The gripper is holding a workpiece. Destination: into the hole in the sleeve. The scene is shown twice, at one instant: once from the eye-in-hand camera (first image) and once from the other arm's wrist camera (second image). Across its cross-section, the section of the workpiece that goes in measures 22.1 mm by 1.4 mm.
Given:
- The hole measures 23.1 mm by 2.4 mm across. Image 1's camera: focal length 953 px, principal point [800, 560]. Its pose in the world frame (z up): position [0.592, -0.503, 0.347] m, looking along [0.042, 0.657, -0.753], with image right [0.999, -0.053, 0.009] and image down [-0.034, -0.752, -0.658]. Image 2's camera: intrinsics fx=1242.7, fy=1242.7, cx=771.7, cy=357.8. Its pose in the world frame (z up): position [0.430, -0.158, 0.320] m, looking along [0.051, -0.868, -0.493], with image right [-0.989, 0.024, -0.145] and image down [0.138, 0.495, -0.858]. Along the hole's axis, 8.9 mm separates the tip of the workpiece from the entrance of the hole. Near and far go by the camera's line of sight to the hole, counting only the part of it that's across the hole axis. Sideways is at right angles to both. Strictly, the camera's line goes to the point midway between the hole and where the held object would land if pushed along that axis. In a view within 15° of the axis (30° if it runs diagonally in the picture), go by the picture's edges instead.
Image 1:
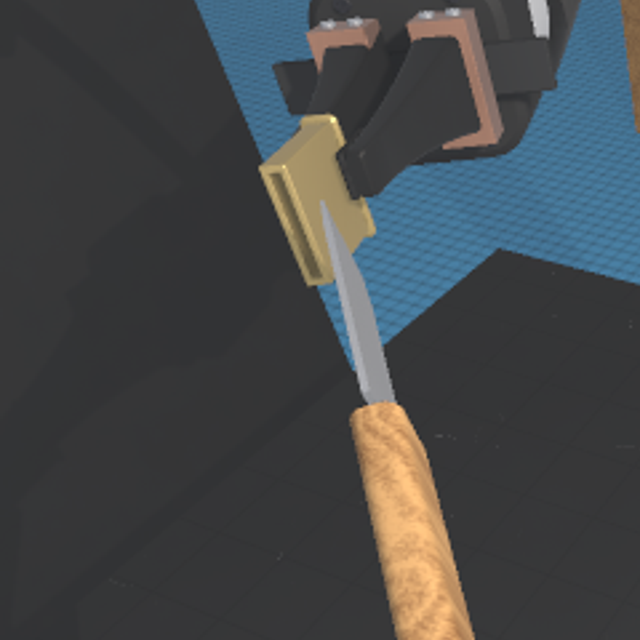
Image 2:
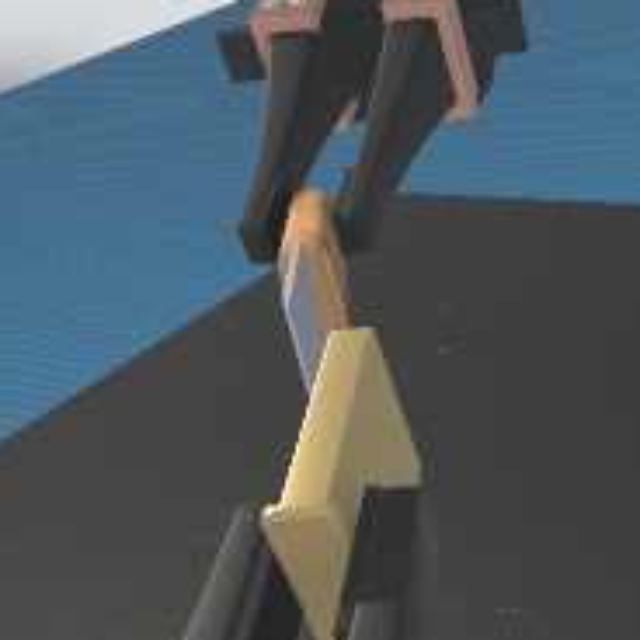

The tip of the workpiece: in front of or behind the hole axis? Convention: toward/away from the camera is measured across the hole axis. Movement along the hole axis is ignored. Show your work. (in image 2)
Image 2: tip at [305, 375], hole at [378, 401]
Image 1: tip at [342, 241], hole at [296, 228]
Let g be the gap along the axis, d the offset away from image 2's camera, and s the offset to the right in image 2
s ≈ -10.3 mm
In image 2 it looks 1.6 mm out along the axis: 0.67 g - 0.74 d - 0.03 s = 1.6
In image 1 it looks 7.9 mm across the axis (right is positive): 0.99 d - 0.16 s = 7.9
Solving: g = 8.9 mm, d = 6.3 mm
Answer: Behind
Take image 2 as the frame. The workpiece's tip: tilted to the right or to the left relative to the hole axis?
Right
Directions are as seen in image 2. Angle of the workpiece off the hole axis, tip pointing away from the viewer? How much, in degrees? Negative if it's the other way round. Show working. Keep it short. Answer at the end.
Tip at [305, 375]
50 mm back along its center line: [312, 302]
If it were straight, that would be at [361, 193]
The difference has a component of 100.3 px away from the viewer
At about 4.53 px/mm, that's 100.3 / 4.53 = 22.1 mm
Its tail end leans asin(22.1 / 50) = 26° that way, so its tip points toward the viewer
Answer: -26
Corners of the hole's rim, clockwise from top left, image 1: [268, 174], [279, 173], [322, 278], [311, 279]
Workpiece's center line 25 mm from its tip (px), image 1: [362, 323]
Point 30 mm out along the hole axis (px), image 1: [248, 283]
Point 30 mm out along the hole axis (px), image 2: [407, 276]
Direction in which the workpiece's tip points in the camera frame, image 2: [0.32, 0.25, -0.91]
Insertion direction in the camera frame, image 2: [0.09, 0.63, -0.77]
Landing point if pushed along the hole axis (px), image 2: [293, 416]
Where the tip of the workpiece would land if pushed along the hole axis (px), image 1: [353, 227]
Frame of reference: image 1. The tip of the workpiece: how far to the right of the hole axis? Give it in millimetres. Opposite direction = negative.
12.1
